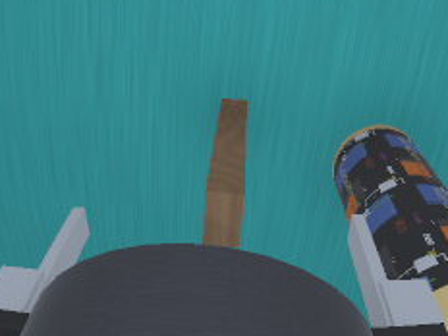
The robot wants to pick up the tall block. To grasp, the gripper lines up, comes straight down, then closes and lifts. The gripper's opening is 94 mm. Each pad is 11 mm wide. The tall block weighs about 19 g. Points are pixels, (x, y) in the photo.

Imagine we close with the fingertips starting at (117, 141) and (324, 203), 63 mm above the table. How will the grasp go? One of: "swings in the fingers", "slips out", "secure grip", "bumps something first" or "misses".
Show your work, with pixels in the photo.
Way in: clear.
The fingers overlap it by 34 mm from their tips.
Width at the pads: 16 mm
Once gripped, the pads press on it head-on.
Weight: about 19 g
Center of mass: (228, 159), 0 mm horizontally from the middle of where it's gripped
The pads can hold that.
Answer: secure grip
